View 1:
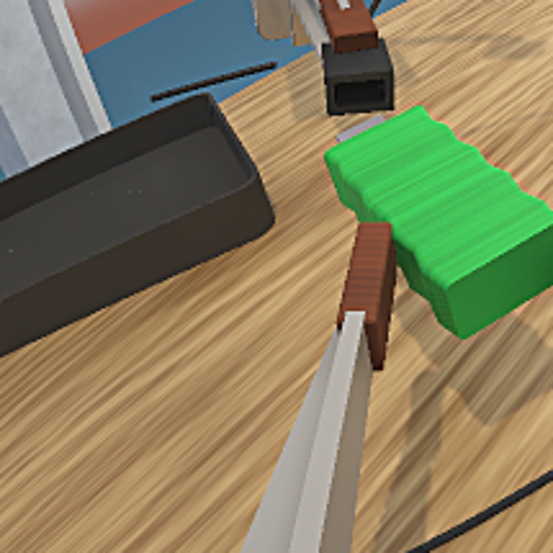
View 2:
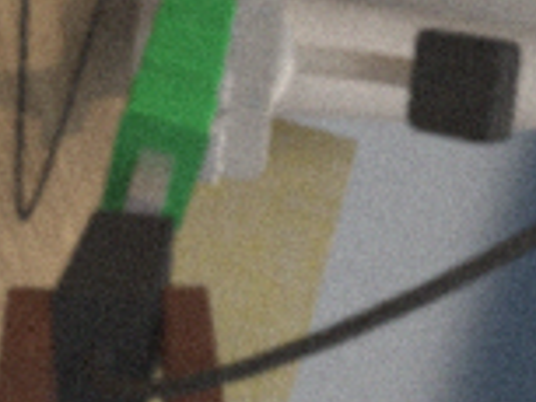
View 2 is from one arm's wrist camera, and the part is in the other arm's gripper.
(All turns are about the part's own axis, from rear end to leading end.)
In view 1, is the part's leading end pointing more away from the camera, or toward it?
away
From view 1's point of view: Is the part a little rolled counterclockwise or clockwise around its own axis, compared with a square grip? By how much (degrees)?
counterclockwise, 11 degrees
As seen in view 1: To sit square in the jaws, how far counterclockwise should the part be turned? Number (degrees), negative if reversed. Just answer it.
-11
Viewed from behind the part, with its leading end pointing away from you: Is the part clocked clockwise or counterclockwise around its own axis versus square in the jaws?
counterclockwise
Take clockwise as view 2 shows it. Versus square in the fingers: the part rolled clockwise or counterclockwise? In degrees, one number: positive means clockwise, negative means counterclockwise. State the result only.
+11
